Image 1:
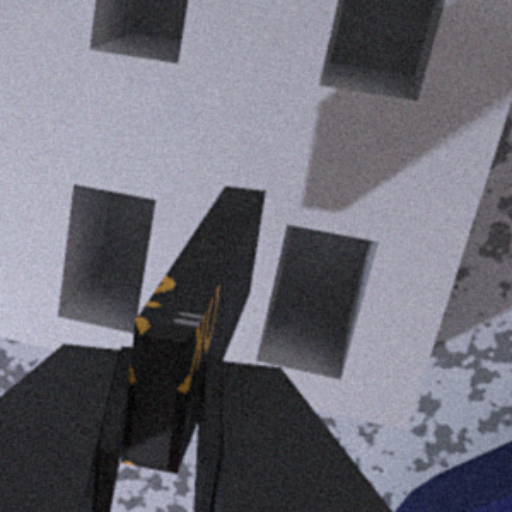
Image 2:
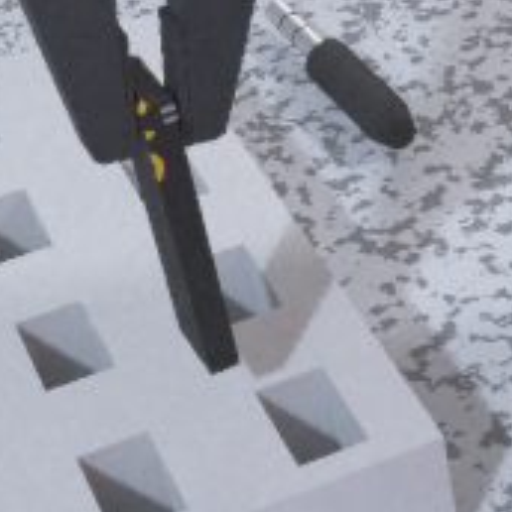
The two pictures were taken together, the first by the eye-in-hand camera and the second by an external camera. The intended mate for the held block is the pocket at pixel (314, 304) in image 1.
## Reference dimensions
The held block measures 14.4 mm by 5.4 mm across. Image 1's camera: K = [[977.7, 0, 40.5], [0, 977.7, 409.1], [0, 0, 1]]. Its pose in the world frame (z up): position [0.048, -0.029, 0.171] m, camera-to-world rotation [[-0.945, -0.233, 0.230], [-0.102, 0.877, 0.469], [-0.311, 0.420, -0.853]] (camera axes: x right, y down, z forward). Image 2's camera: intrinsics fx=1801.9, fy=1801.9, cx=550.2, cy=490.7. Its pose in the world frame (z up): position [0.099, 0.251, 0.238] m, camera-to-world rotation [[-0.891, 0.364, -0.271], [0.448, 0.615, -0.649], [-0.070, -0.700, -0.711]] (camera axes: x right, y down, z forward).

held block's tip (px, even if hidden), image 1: (238, 239)
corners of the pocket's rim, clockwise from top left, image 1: (287, 224), (378, 241), (340, 379), (255, 360)
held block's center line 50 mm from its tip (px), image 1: (164, 385)
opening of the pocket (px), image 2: (310, 415)
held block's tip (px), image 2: (210, 350)
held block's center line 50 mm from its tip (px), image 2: (143, 100)
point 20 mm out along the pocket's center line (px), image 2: (290, 327)
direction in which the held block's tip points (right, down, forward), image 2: [0.07, 0.70, 0.71]
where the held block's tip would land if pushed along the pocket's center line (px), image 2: (224, 401)
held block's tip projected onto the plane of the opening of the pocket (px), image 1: (250, 216)

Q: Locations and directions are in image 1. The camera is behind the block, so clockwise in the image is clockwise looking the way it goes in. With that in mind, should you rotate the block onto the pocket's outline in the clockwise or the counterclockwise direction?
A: Rotate it in the clockwise direction.

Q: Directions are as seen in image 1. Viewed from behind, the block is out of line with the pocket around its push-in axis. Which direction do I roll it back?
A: Clockwise

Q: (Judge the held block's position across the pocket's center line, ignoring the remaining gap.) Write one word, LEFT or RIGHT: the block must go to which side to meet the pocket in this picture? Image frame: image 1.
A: RIGHT

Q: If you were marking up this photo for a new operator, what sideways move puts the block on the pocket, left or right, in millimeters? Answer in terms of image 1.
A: Right, 13.0 mm

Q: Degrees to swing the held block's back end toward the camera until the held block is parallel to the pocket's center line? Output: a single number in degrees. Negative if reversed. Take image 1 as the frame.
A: 0

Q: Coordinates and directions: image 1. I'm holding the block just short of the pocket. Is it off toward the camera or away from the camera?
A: It's off toward the camera.

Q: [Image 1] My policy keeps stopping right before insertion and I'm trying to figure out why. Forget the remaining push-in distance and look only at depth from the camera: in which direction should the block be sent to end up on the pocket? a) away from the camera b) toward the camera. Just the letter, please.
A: a
